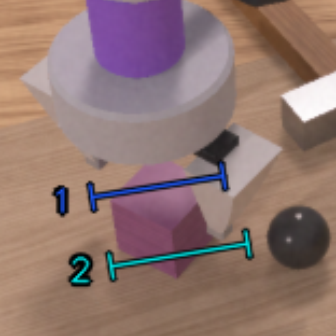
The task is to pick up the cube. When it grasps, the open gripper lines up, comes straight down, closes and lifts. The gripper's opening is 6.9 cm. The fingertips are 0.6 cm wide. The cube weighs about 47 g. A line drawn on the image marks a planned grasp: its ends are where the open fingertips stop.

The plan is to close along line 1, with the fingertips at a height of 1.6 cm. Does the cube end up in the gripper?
No
